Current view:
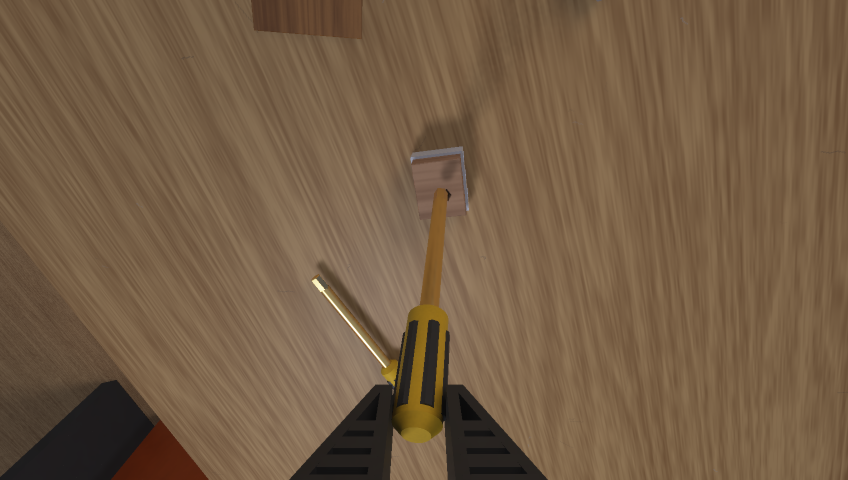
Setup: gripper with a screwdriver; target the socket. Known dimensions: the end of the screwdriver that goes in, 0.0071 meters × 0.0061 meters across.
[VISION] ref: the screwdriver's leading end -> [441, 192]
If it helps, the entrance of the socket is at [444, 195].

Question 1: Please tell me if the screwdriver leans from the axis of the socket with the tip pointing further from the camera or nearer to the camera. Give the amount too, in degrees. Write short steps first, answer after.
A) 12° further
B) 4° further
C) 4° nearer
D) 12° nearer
If it were straight, the screwdriver would be seen about 19° from end-on
It's seen about 31° from end-on
Its rear end leans 31 - 19 = 12° further from the camera, so its tip points nearer to the camera
Answer: D
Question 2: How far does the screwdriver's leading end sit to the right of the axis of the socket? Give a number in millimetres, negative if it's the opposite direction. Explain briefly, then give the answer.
Tip at [441, 192], socket at [444, 195]
Gap along the axis ≈ 8.5 mm
Pushed straight in, it lands at [441, 187]
Its miss has a component of 3.3 px to the left
Scale that way ≈ 1.85 px/mm
Offset = 3.3 / 1.85 = 1.8 mm
Answer: -1.8
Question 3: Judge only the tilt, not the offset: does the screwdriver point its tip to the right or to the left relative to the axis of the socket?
left
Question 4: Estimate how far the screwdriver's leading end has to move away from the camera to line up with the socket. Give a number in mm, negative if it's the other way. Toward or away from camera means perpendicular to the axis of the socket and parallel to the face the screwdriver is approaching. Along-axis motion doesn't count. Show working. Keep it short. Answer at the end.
Tip at [441, 192], socket at [444, 195]
Gap along the axis ≈ 8.5 mm
Pushed straight in, it lands at [441, 187]
Its miss has a component of 7.3 px nearer to the camera
Scale that way ≈ 1.76 px/mm
Offset = 7.3 / 1.76 = 4.1 mm
Answer: 4.1
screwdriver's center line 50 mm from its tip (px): [434, 253]
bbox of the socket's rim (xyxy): [437, 189, 450, 201]
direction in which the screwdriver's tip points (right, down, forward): [0.09, -0.60, 0.79]
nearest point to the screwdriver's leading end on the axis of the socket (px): [443, 200]
